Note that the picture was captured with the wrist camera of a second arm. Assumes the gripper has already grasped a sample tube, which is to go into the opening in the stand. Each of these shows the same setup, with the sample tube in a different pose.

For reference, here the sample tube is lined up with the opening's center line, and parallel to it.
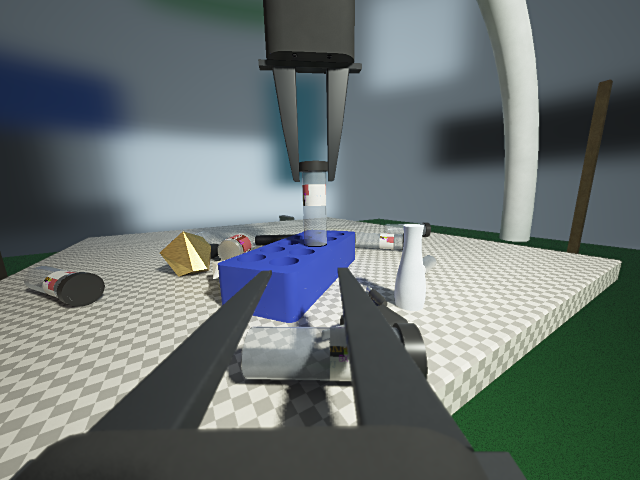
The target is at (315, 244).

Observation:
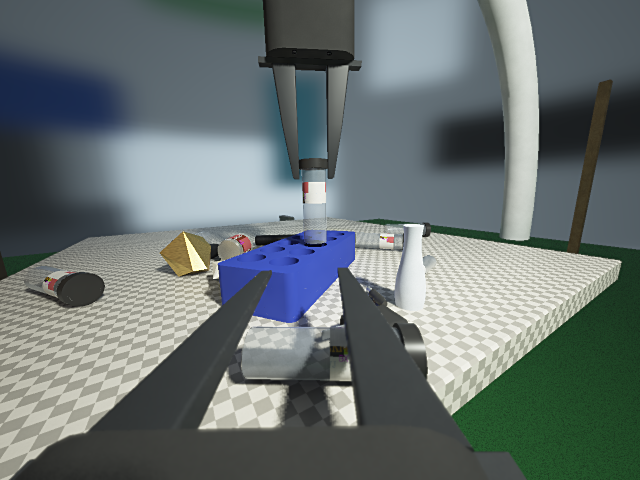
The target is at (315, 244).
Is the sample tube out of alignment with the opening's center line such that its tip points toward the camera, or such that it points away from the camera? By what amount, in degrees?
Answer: 0.0°

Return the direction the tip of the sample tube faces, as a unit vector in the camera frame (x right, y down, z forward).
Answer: [0.02, 0.98, 0.20]

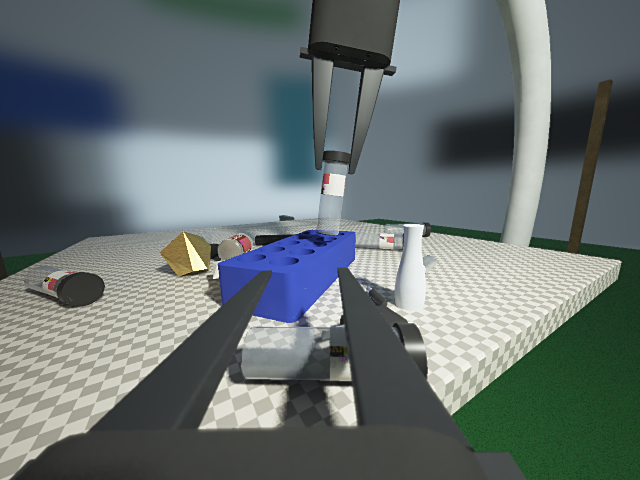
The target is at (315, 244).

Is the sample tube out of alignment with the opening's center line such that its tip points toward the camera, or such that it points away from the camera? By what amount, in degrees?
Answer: 1.4° toward

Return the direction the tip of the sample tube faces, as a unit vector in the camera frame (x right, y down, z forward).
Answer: [-0.12, 0.98, 0.18]

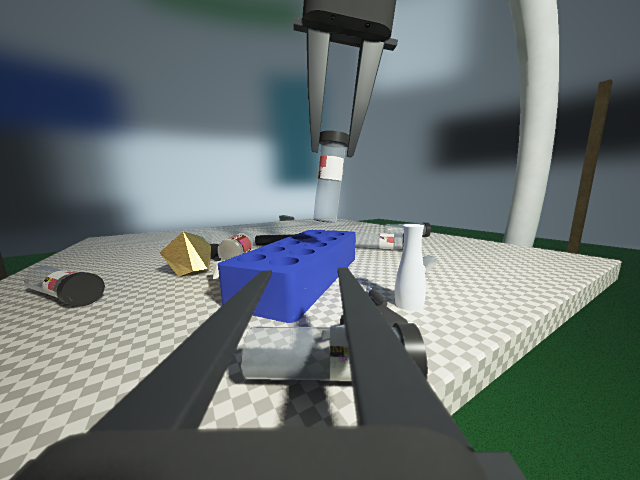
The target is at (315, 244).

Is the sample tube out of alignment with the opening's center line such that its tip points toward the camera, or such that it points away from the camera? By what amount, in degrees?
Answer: 1.1° toward

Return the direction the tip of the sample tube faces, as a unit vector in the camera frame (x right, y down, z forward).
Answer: [-0.11, 0.98, 0.18]

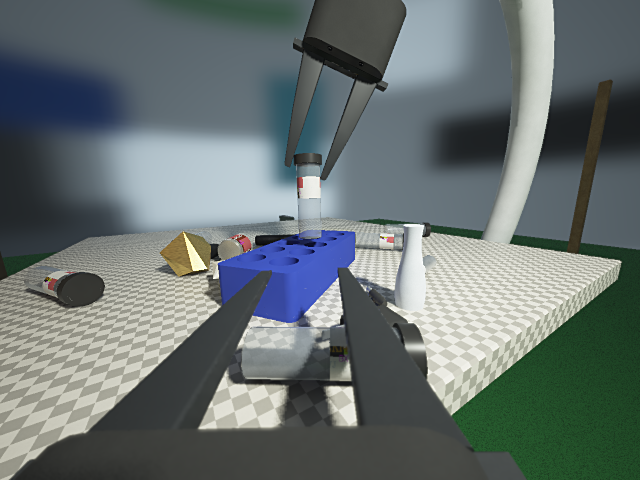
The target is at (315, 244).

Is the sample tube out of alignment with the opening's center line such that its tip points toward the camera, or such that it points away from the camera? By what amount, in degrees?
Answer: 2.3° toward

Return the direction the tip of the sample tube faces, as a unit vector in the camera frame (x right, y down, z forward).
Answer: [0.03, 0.99, 0.16]

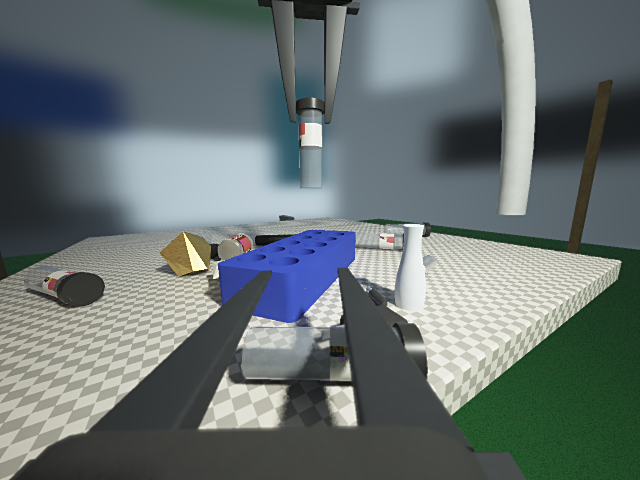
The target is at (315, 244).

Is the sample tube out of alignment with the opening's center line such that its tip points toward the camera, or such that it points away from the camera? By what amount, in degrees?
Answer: 0.8° toward

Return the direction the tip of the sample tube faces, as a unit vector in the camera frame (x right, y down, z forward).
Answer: [0.00, 0.98, 0.19]

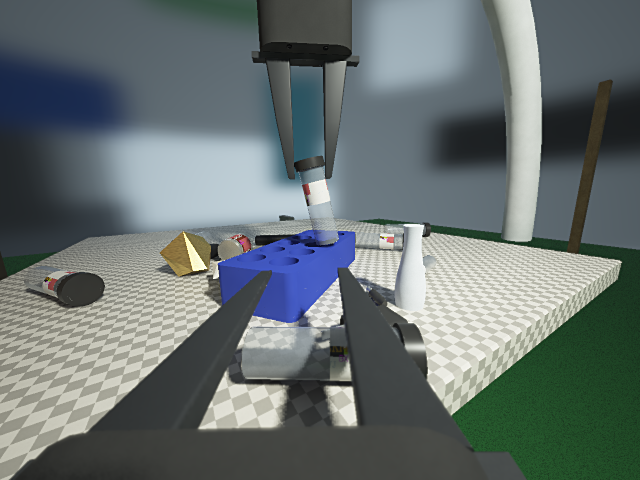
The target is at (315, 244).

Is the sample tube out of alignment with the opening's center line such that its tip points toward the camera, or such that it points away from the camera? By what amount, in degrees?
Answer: 1.5° away

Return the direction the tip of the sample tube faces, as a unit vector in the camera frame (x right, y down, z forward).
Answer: [0.23, 0.95, 0.22]

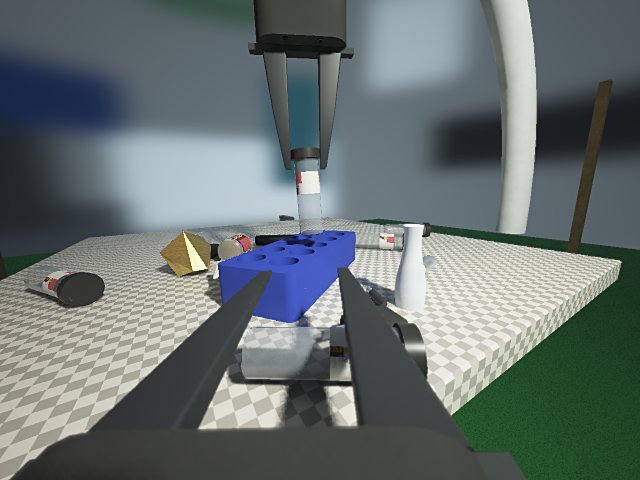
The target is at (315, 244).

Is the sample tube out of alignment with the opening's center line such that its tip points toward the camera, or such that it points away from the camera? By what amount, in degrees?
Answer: 0.6° toward

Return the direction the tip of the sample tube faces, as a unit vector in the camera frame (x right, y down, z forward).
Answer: [0.07, 0.98, 0.19]
